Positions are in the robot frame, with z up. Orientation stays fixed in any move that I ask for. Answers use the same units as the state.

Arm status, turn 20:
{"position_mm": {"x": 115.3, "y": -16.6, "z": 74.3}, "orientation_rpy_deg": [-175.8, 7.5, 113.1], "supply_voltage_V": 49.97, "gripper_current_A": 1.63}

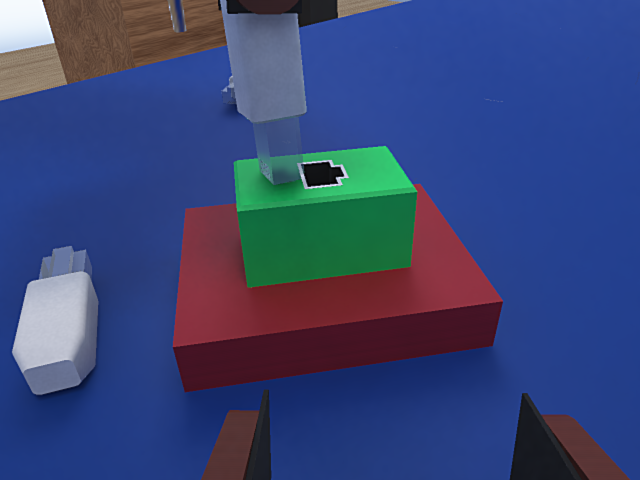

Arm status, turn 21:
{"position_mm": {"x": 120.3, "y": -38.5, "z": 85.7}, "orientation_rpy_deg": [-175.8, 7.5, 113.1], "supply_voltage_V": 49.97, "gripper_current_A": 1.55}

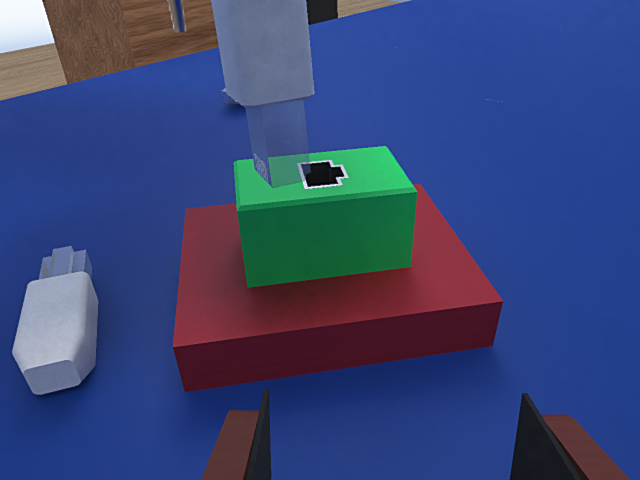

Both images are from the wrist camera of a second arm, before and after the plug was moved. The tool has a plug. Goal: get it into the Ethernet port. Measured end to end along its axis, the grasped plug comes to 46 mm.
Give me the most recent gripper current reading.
1.55 A

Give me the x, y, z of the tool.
{"x": 120.3, "y": -38.5, "z": 85.7}

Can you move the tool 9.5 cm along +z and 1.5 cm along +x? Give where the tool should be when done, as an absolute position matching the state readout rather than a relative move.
{"x": 135.3, "y": -38.5, "z": 180.7}

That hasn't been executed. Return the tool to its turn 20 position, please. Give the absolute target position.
{"x": 115.3, "y": -16.6, "z": 74.3}
